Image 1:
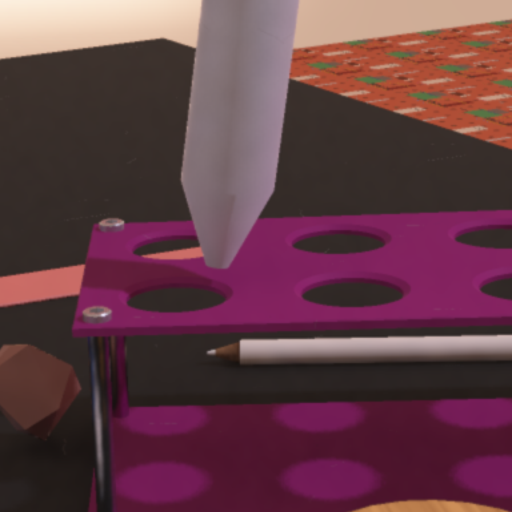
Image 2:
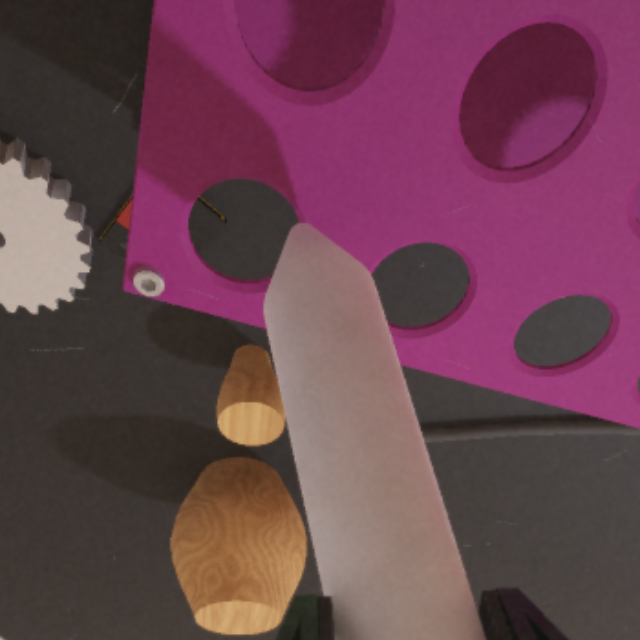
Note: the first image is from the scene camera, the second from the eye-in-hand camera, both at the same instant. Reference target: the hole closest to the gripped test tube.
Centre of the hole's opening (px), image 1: [175, 294]
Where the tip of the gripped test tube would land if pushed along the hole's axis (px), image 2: [301, 221]
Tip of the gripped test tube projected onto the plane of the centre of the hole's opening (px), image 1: [217, 282]

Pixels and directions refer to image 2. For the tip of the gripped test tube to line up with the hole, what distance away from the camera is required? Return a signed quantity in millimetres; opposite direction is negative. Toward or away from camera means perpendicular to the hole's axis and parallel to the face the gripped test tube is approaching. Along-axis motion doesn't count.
4.6

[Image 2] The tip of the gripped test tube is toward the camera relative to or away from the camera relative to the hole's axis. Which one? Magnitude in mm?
4.6 mm toward
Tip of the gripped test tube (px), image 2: [301, 235]
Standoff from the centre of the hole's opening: 4.4 mm

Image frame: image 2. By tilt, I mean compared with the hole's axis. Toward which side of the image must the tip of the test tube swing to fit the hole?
Right
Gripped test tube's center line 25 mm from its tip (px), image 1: [229, 164]
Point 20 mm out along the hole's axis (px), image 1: [173, 213]

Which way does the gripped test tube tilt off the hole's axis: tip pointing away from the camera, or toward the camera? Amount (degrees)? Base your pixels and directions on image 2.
1.2 degrees away
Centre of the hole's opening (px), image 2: [245, 239]
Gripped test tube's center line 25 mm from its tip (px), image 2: [324, 323]
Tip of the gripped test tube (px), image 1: [217, 265]
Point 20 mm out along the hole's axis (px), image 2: [243, 308]
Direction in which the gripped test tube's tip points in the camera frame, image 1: [-0.09, 0.95, 0.31]

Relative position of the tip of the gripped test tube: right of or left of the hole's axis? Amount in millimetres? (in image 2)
12.0 mm right

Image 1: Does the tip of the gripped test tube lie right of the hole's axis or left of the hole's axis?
Right

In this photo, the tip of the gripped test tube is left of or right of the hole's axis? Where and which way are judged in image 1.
Right
